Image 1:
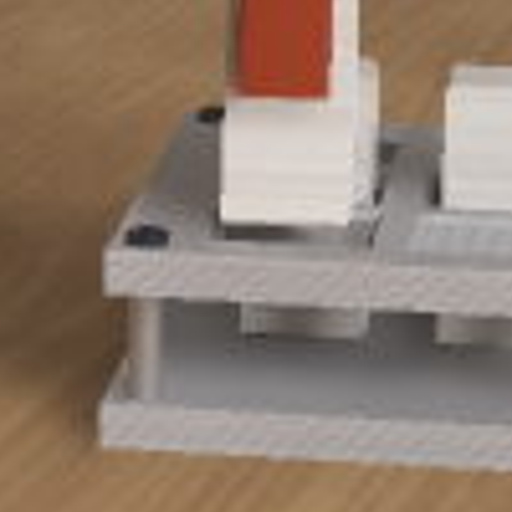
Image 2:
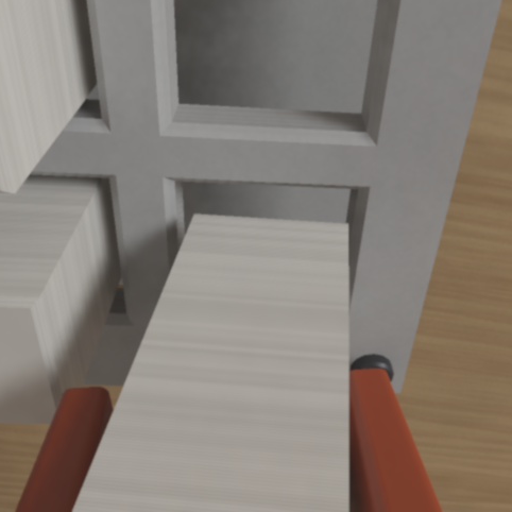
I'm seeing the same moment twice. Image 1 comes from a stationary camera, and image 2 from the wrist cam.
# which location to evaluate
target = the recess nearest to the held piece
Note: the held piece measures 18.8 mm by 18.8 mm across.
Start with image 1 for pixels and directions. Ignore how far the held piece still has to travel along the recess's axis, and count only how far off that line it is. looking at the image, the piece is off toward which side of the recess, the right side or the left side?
the left side
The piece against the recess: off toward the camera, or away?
toward the camera
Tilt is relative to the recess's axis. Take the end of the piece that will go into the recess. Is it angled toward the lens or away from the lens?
Toward the lens
